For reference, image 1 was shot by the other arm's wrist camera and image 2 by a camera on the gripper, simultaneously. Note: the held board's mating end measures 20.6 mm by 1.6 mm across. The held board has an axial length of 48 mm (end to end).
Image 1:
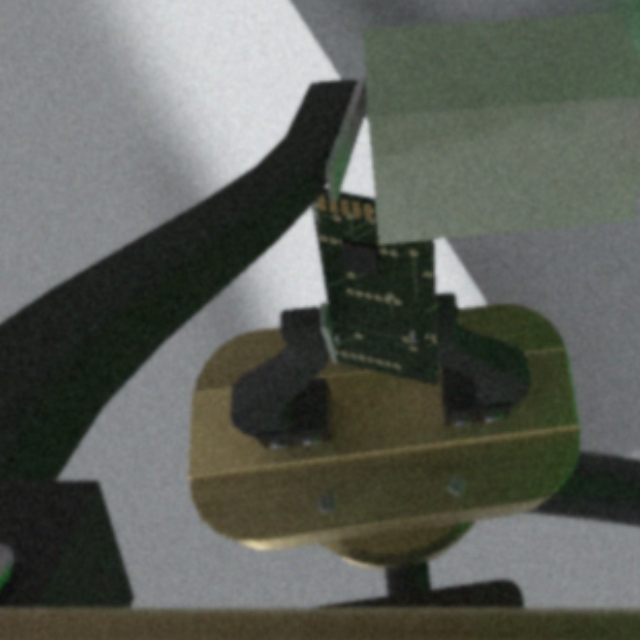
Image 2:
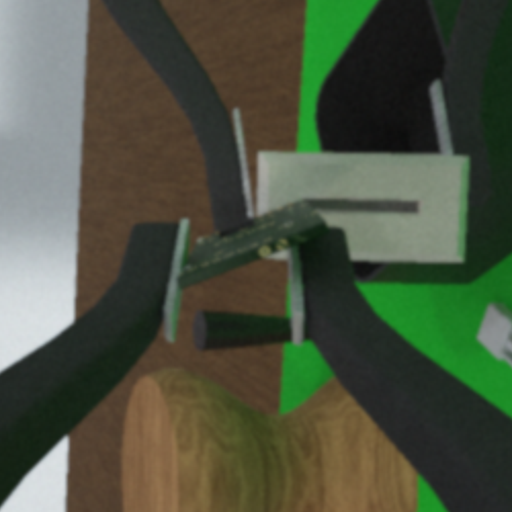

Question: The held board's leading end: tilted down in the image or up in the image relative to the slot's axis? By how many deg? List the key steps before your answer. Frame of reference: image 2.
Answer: Leading end at (252, 222)
30 mm back along its center line: (252, 240)
If it were straight, that would be at (252, 240)
The difference has a component of 0.0 px down in the image
At about 6.67 px/mm, that's 0.0 / 6.67 = 0.0 mm
Its tail end leans asin(0.0 / 30) = 0° that way
So: 0°
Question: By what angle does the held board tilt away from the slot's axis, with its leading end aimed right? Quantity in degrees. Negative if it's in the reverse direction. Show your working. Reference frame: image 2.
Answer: Leading end at (252, 222)
30 mm back along its center line: (252, 240)
If it were straight, that would be at (252, 240)
The difference has a component of 0.0 px left
At about 6.71 px/mm, that's 0.0 / 6.71 = 0.0 mm
Its tail end leans asin(0.0 / 30) = 0° that way
So: 0
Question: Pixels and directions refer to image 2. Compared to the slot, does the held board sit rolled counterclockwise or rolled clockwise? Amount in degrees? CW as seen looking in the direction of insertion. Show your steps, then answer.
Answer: Across its leading end, its midline runs from (200, 242) to (305, 202)
Matched to the slot, that would run from (196, 221) to (308, 223)
So it's rolled about 22° counterclockwise
So: 22° counterclockwise
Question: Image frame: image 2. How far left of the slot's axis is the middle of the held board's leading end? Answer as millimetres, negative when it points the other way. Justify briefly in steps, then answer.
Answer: Leading end at (252, 222), slot at (361, 206)
Gap along the axis ≈ 1.9 mm
Pushed straight in, it lands at (252, 221)
Its miss has a component of 108.7 px left
Scale that way ≈ 5.42 px/mm
Offset = 108.7 / 5.42 = 20.1 mm
So: 20.1
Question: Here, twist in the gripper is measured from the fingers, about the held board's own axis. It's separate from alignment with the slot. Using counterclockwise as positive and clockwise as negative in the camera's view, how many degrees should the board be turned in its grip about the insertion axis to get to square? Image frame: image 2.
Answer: -22°
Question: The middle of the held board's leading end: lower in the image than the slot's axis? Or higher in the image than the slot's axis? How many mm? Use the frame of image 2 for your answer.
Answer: 3.0 mm lower
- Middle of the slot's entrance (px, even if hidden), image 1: (497, 195)
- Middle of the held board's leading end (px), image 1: (370, 199)
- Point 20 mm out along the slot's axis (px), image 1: (494, 275)
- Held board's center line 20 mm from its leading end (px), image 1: (378, 279)
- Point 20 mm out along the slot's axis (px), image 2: (376, 214)
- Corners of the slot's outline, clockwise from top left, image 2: (303, 198), (419, 200), (419, 213), (302, 211)
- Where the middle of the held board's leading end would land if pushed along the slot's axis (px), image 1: (370, 191)
